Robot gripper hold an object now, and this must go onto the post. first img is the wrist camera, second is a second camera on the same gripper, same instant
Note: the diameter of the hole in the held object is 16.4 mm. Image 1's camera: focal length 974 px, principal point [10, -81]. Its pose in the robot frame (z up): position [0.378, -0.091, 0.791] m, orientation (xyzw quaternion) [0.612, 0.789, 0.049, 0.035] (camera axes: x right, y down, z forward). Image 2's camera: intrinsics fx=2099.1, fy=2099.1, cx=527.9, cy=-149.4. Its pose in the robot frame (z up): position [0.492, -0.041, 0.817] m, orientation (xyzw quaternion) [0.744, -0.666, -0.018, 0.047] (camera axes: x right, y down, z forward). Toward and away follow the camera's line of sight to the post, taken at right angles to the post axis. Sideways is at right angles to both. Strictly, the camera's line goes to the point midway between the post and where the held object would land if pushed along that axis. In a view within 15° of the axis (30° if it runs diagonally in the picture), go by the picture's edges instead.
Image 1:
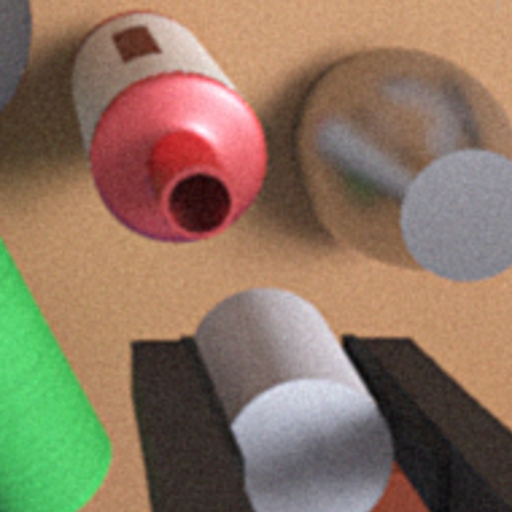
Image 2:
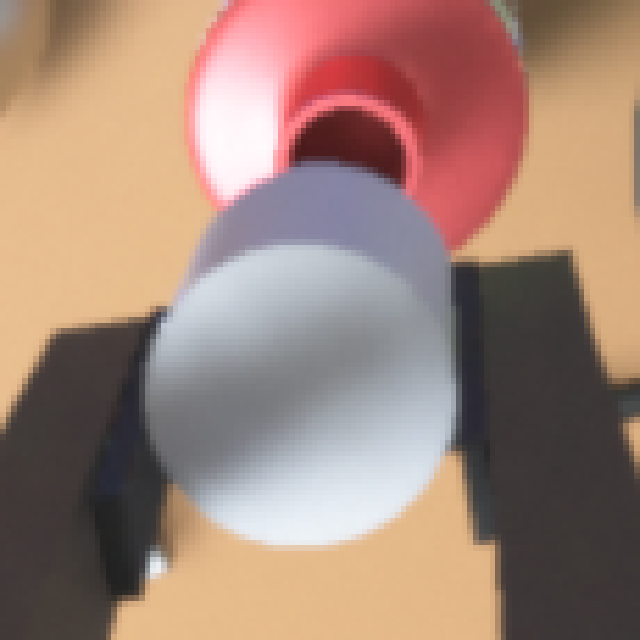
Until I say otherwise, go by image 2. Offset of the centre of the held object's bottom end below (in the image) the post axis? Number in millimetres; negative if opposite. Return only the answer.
-2
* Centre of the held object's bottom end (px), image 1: [260, 354]
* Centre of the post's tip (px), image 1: [199, 203]
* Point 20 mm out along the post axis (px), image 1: [223, 252]
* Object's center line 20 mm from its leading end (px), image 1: [304, 449]
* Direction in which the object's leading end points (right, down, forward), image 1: [0.00, -0.12, 0.99]
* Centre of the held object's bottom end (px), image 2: [322, 294]
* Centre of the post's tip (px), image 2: [347, 166]
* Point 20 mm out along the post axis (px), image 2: [335, 221]
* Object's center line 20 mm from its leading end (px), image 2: [303, 387]
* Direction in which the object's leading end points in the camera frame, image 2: [-0.04, -0.09, 1.00]
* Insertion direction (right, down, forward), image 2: [-0.04, -0.09, 0.99]
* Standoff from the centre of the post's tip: 47 mm
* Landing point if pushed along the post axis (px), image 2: [352, 146]
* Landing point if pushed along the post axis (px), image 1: [195, 212]

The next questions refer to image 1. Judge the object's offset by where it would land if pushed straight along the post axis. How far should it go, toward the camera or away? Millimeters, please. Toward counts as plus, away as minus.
+1 mm

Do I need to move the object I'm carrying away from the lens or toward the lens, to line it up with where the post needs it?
I need to move it toward the lens.
